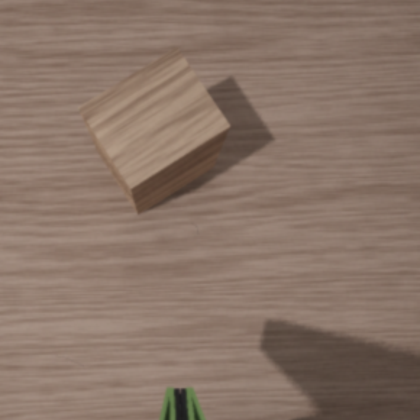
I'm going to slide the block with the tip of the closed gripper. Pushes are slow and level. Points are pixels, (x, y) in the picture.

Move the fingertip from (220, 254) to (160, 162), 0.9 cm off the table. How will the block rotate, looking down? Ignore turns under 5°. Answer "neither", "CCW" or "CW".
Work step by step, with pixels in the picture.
In the picture, it goes mostly up.
The center of mass is at (154, 141). Projected to the push's height, it's at (155, 155).
The push's line passes through the center of mass.
Pushing up, through the center of mass, slides it with almost no turn.
Answer: neither
